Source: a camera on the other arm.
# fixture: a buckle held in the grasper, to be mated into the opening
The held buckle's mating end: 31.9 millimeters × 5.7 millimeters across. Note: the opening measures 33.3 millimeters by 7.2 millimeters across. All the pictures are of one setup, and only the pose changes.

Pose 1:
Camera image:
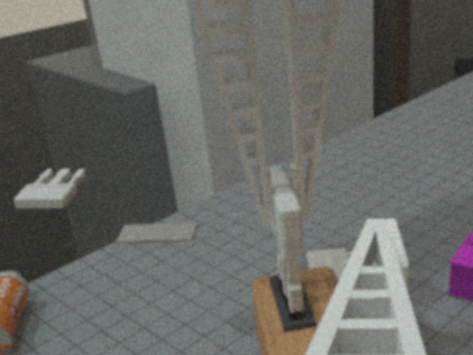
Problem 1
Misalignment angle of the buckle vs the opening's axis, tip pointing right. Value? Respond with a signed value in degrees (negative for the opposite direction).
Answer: 0
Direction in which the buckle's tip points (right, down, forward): [0.03, 0.86, 0.51]

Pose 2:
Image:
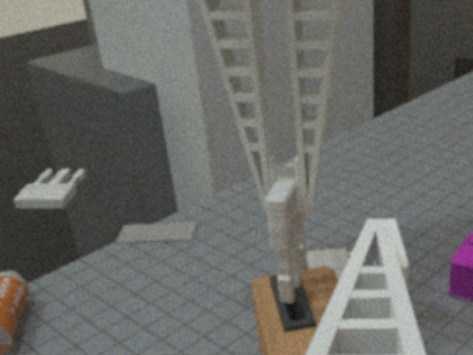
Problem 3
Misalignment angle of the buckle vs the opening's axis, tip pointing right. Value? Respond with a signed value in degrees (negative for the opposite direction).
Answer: 0
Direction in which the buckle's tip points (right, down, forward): [0.03, 0.86, 0.51]

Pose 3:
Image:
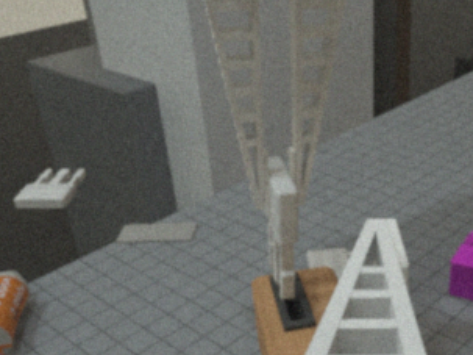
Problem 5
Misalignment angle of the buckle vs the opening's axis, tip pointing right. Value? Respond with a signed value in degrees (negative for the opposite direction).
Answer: -3
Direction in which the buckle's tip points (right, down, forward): [-0.02, 0.87, 0.49]
